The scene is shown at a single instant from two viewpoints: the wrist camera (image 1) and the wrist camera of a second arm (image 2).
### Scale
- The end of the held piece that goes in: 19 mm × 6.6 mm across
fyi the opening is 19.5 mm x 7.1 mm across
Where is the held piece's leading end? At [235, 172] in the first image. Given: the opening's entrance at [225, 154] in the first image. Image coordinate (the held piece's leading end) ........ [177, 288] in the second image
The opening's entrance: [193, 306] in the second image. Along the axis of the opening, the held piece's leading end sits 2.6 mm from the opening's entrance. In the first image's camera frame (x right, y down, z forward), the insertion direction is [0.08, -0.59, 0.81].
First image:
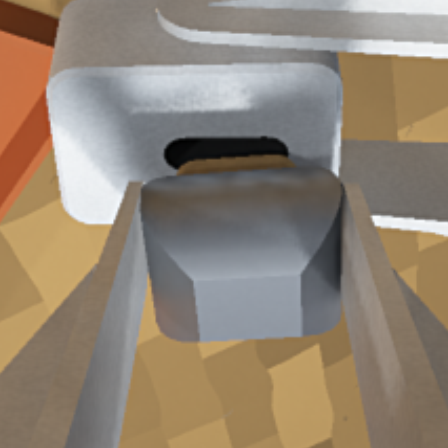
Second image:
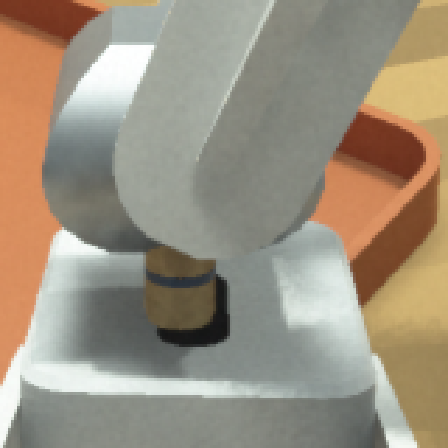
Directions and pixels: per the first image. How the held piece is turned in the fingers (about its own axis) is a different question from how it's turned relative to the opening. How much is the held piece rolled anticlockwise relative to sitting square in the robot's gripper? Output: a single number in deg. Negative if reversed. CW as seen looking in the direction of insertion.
3
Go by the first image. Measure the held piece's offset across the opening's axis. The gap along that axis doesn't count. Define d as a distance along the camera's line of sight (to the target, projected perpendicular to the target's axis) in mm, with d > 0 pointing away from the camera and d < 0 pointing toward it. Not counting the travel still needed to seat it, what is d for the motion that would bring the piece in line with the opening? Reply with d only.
-1.5
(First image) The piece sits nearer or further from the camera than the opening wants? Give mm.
Further, 1.5 mm.
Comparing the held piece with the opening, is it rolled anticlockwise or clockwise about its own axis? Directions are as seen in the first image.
anticlockwise
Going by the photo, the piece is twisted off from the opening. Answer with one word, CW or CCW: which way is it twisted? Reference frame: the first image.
CCW
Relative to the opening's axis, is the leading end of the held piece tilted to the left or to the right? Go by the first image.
left
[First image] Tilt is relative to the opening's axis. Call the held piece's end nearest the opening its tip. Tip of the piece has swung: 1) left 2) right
1
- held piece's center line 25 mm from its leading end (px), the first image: [247, 296]
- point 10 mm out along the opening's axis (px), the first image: [226, 199]
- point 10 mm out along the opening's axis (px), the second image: [193, 213]
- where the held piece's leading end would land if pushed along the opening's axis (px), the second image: [177, 312]
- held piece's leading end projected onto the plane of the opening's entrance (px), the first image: [235, 161]
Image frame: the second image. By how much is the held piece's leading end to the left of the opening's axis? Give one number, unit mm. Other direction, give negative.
1.5
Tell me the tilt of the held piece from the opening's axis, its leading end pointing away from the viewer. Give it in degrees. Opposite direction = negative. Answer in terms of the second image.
3
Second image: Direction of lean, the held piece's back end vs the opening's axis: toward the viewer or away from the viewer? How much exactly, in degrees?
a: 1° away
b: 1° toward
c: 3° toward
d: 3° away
c
